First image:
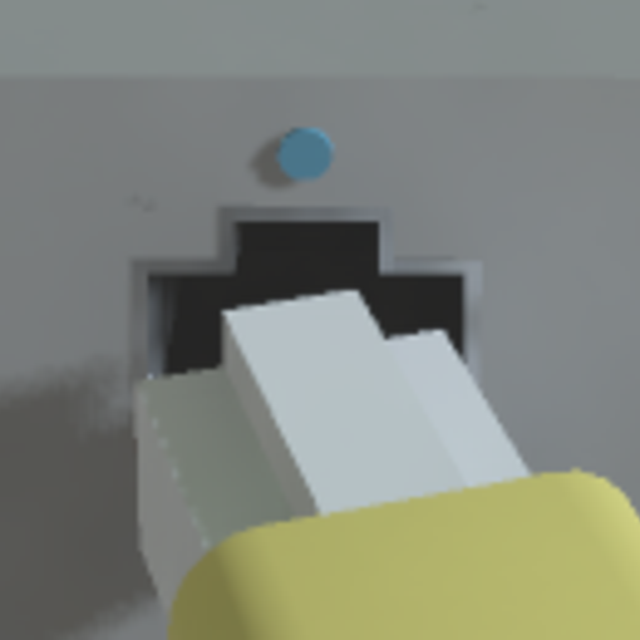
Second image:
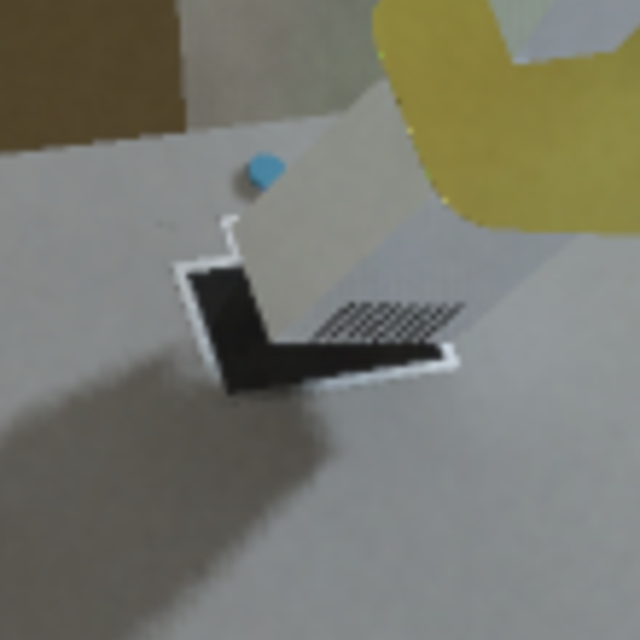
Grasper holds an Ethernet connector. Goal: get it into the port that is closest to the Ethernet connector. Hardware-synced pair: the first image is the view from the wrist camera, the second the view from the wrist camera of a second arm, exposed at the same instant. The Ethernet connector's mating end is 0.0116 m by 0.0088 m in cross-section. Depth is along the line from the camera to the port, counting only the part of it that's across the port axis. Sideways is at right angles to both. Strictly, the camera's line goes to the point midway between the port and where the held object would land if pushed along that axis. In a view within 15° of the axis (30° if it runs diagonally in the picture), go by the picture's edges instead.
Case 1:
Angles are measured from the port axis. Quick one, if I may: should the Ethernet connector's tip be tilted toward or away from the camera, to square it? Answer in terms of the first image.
Toward

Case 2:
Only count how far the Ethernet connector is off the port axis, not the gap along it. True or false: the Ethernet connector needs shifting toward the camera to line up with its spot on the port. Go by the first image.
True

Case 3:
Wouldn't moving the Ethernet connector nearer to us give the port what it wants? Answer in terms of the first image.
Yes

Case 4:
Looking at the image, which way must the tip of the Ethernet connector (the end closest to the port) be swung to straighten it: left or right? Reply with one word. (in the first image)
right

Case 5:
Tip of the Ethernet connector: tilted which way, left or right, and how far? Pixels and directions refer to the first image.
18° to the left
